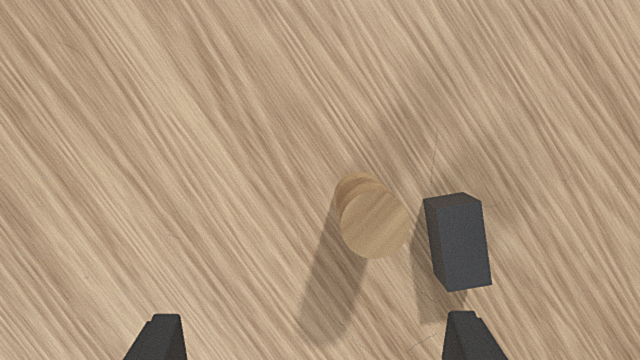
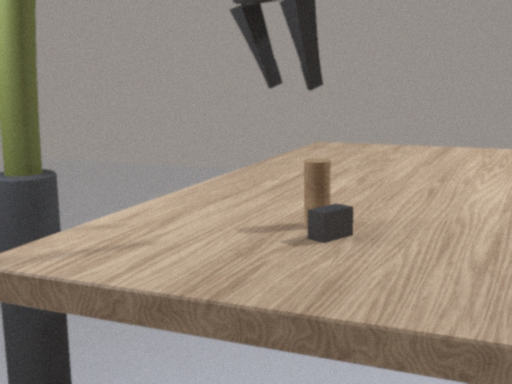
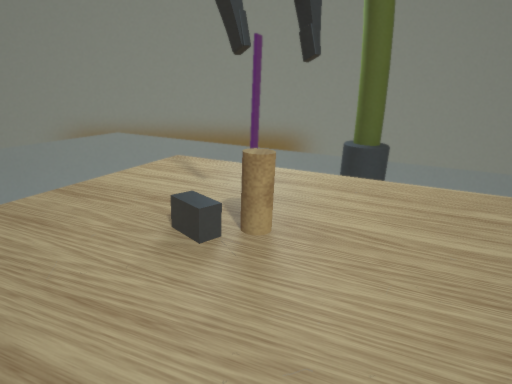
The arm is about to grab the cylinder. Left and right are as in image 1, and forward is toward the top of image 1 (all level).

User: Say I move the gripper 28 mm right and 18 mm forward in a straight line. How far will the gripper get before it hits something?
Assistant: All the way
